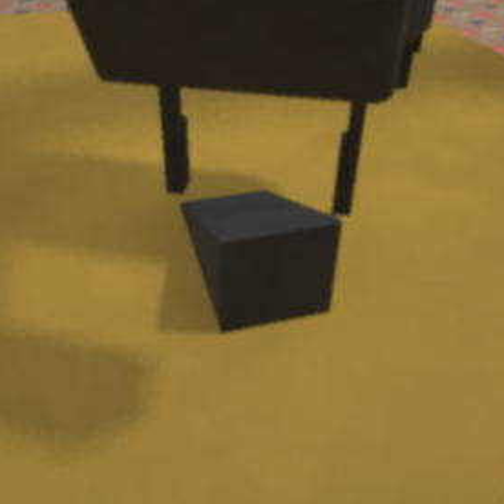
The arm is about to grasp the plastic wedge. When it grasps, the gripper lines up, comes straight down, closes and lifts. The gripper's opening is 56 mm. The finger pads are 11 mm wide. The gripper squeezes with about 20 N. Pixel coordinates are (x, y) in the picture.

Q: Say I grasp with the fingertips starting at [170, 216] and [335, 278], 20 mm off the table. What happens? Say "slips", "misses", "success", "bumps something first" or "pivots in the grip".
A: slips
